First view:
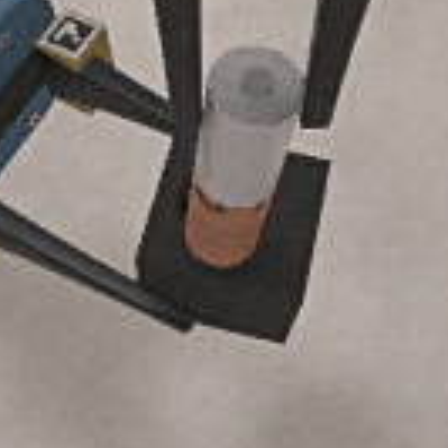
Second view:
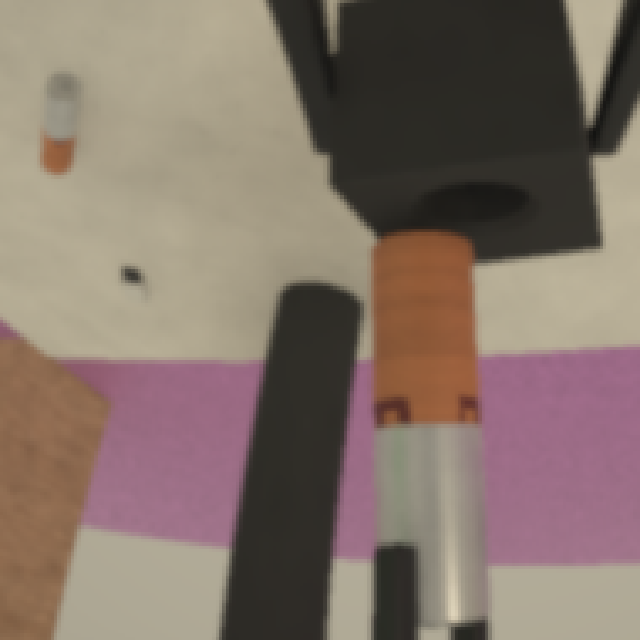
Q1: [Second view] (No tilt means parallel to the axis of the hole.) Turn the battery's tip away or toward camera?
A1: away
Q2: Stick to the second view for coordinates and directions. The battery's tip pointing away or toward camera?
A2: toward
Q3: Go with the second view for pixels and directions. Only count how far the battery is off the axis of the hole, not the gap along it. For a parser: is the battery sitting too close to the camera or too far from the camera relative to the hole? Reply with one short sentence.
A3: It is too far from the camera.
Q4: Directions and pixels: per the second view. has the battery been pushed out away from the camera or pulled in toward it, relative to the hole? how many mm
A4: pushed out away from the camera, 5.4 mm
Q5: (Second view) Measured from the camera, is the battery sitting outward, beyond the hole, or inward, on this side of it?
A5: Outward
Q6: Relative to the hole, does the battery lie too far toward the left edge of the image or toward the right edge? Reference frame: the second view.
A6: It lies too far toward the left edge.
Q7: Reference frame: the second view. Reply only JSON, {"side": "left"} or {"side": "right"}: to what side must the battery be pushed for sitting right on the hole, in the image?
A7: {"side": "right"}
